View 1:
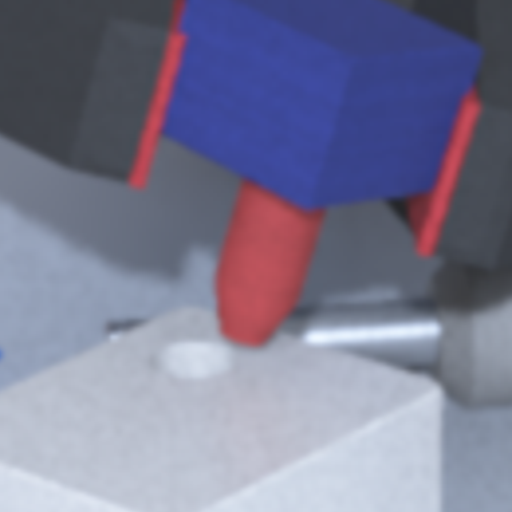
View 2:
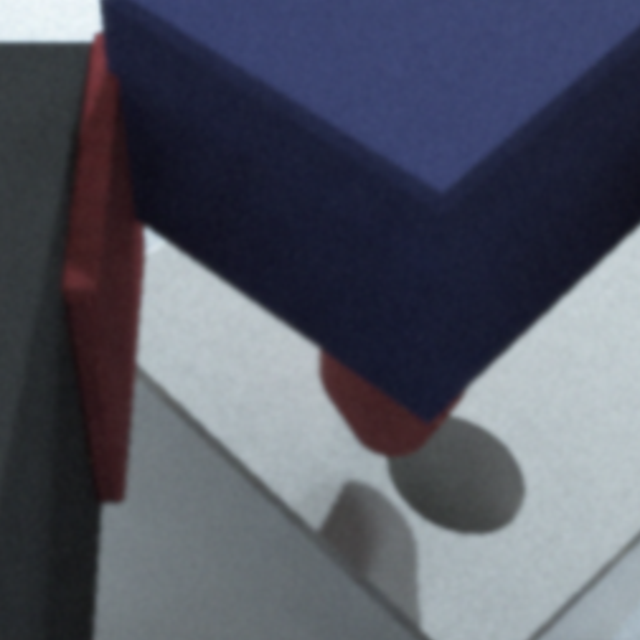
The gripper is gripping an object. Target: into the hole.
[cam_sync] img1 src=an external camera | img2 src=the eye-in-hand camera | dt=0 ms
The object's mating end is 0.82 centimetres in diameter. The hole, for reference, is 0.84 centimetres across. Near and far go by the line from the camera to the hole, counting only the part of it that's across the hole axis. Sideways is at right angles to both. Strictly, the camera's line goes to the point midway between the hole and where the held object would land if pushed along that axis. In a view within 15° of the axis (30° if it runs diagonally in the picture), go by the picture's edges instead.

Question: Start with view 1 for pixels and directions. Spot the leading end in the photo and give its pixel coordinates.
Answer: (242, 335)
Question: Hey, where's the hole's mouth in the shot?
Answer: (192, 359)
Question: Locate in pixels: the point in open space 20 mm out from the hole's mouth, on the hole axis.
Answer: (187, 160)
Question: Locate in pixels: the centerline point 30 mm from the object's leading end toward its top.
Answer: (332, 33)
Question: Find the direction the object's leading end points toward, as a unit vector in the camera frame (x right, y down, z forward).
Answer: [-0.20, 0.88, 0.44]
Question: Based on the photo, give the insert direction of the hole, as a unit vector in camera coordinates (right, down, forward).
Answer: [0.10, 0.89, 0.45]
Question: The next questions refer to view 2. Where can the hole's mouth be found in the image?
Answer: (456, 473)
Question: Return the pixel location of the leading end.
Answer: (392, 423)
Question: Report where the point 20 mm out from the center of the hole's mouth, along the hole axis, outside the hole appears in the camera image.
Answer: (592, 235)
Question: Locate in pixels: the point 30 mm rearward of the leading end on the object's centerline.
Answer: (411, 10)
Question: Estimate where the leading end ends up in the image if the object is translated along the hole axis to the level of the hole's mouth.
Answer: (378, 451)
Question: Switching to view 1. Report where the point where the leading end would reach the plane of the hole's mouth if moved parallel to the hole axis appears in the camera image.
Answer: (242, 360)
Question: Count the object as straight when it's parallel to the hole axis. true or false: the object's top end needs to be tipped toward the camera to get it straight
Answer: true
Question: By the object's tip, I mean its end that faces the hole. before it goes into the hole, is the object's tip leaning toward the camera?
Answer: yes
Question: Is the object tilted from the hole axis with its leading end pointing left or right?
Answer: left
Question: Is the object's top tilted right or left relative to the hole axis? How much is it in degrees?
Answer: right, 17 deg
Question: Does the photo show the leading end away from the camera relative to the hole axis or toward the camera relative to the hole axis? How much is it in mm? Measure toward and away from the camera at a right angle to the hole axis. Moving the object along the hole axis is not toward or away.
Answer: toward, 1 mm
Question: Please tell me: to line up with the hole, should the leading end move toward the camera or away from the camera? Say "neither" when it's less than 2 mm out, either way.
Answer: neither
